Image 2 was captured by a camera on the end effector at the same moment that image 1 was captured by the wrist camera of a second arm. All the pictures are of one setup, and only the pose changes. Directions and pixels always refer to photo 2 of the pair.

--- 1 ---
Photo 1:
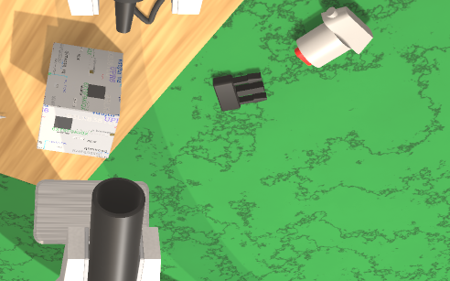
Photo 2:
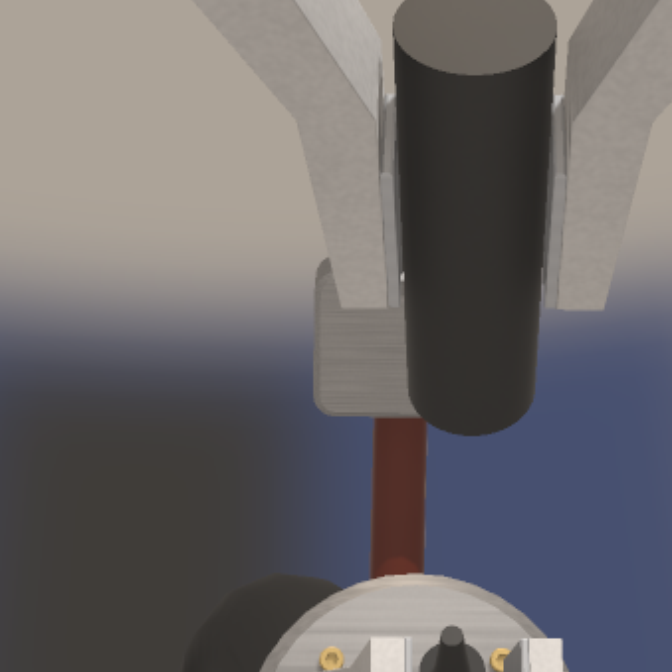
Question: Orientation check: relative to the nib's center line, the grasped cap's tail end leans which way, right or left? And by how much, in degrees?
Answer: 0.0°
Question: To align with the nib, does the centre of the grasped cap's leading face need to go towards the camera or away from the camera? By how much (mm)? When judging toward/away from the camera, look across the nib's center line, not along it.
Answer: Towards, 1 mm
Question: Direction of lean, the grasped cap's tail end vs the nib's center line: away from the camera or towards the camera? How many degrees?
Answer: 0.0°
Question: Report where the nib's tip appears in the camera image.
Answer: [452, 635]
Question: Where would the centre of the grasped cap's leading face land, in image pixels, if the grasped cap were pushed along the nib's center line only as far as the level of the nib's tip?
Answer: [469, 630]
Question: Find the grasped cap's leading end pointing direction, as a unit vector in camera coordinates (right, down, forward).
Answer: [0.01, 0.66, 0.75]
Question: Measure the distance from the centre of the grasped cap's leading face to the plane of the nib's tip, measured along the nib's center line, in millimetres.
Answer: 50 mm

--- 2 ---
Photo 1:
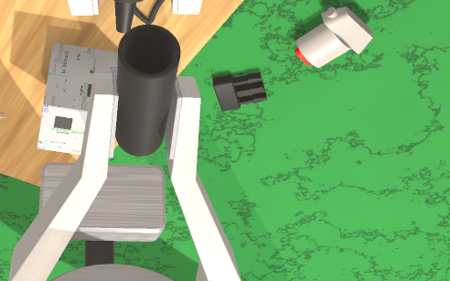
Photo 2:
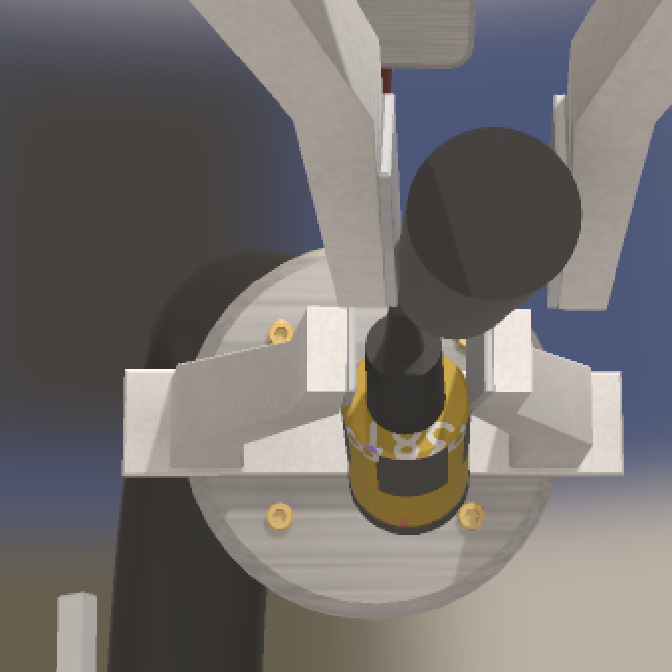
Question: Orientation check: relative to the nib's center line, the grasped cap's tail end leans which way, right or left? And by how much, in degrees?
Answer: Right, 2.7°
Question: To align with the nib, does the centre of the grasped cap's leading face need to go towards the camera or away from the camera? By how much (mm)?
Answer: Towards, 1 mm
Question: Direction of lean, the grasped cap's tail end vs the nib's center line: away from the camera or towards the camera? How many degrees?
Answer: Towards, 25.8°
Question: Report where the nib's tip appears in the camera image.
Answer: [401, 304]
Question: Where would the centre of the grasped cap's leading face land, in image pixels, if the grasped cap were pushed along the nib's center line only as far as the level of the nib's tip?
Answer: [455, 300]
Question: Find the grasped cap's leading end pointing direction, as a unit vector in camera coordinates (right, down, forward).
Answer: [-0.06, 0.05, 1.00]
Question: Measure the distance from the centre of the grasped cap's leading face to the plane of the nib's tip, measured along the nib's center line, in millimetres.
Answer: 5 mm

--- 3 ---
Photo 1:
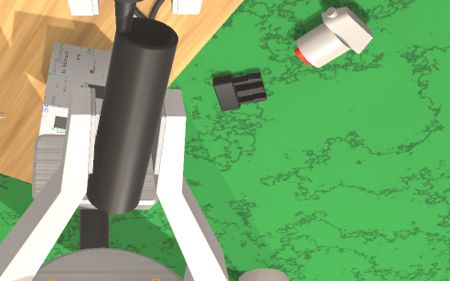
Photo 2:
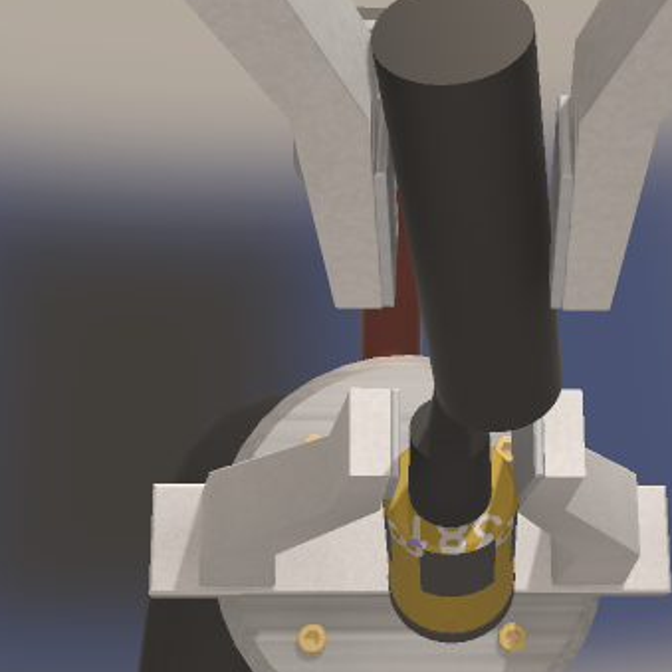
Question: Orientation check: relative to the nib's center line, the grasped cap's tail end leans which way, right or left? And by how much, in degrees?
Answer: Left, 5.9°
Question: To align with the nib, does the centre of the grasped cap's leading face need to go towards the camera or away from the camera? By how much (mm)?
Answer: Away, 1 mm
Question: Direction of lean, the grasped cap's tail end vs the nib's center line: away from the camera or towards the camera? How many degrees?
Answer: Away, 4.0°
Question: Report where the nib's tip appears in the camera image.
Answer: [448, 382]
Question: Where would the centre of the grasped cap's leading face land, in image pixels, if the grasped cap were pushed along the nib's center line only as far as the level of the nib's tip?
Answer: [498, 388]
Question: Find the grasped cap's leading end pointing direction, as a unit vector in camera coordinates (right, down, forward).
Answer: [0.11, 0.64, 0.76]
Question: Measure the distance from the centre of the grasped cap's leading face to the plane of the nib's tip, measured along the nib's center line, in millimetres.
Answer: 1 mm

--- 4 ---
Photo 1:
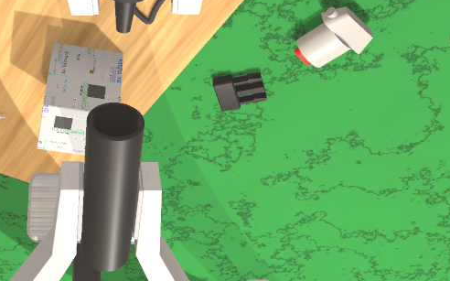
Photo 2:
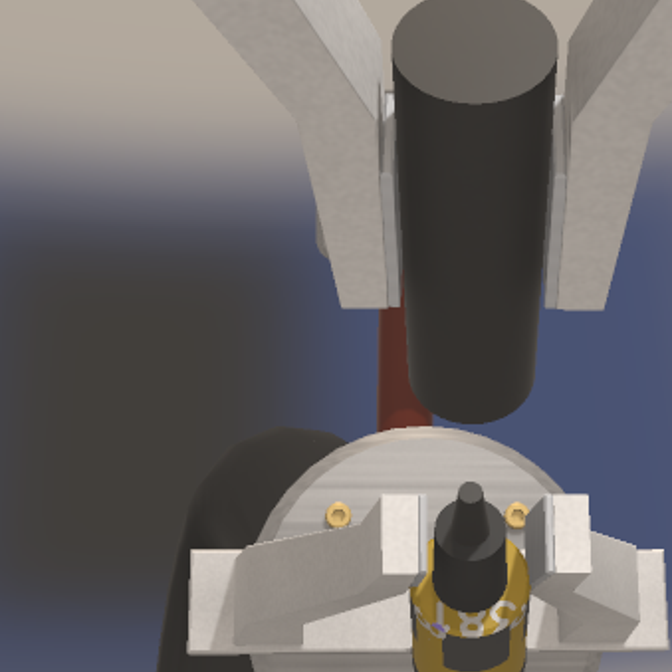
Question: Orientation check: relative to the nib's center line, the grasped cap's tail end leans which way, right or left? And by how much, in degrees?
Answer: 0.0°
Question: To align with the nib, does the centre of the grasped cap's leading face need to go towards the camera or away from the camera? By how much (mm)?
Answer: 0 mm
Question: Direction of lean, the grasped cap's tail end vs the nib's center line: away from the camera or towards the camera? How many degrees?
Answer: 0.0°
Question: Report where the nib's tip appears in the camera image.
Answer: [470, 492]
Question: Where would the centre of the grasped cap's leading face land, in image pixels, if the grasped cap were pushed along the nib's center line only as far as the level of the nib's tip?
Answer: [470, 492]
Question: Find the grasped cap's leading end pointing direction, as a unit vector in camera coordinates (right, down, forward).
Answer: [0.01, 0.58, 0.81]
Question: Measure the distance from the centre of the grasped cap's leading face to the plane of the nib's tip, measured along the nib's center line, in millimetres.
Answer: 26 mm
